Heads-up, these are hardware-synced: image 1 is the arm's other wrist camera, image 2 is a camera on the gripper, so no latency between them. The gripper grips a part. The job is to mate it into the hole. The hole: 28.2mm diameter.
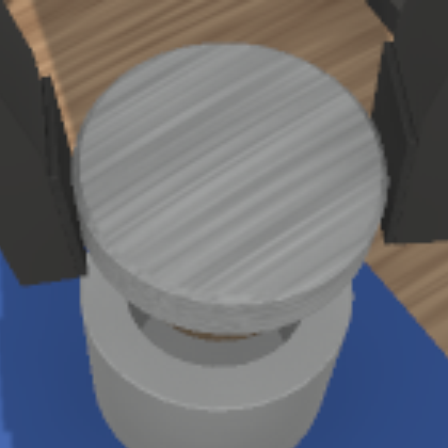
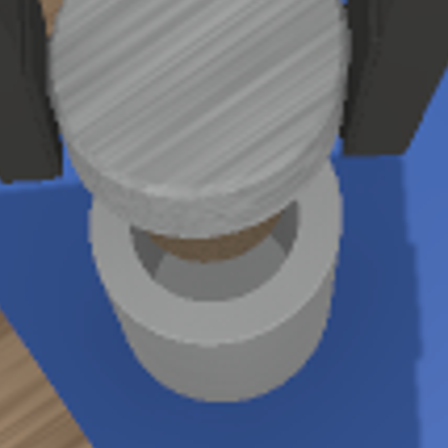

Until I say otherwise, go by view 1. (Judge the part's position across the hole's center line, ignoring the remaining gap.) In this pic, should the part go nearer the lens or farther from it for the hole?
Farther
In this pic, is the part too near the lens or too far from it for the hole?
Too near
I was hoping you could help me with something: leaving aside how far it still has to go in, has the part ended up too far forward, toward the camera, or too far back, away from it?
forward
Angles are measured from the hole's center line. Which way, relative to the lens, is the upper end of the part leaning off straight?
Toward the lens
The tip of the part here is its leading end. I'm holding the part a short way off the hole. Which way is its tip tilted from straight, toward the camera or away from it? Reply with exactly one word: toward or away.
away
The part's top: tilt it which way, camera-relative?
Away from the camera.
